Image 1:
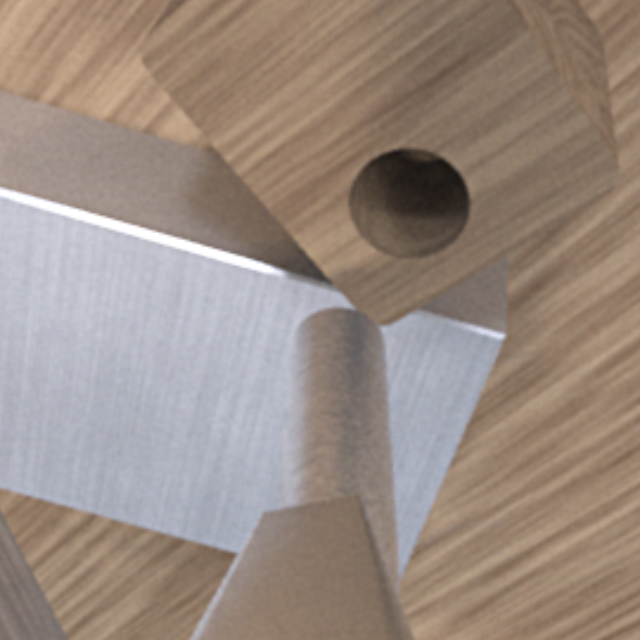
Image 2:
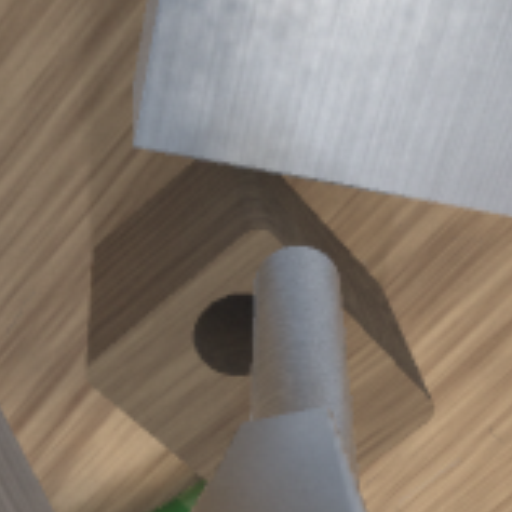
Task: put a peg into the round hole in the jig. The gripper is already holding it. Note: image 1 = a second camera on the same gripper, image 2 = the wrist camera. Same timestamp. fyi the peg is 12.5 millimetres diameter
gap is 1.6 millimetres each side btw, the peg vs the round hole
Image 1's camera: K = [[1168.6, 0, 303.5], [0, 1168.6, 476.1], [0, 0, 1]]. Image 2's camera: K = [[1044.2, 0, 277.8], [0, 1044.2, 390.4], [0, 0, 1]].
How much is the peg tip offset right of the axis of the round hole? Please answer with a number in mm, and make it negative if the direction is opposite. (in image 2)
+10.3
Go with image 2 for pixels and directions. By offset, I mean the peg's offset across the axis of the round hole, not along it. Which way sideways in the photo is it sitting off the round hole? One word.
right
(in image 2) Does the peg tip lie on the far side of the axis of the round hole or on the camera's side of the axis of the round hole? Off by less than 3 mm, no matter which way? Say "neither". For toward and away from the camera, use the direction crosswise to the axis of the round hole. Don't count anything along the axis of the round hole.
Camera's side
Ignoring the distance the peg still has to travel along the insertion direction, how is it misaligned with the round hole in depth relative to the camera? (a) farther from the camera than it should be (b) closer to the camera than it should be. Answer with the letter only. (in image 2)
b
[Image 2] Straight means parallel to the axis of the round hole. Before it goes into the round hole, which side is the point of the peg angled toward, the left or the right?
It's angled toward the right.
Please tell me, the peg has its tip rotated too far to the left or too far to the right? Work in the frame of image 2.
Too far to the right.
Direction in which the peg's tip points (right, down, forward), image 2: [0.00, -0.59, 0.81]
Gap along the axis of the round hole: 11.8 mm
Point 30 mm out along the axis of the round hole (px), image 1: (387, 332)
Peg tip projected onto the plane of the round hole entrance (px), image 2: (286, 248)
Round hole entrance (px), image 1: (409, 205)
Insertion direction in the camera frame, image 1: [0.15, -0.64, 0.75]
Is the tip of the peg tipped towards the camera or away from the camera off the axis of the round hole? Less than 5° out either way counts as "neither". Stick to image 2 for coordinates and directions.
neither
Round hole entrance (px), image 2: (240, 335)
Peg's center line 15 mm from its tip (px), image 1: (337, 414)
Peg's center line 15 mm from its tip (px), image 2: (299, 340)
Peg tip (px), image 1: (338, 349)
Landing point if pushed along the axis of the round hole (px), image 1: (348, 301)
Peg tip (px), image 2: (297, 283)
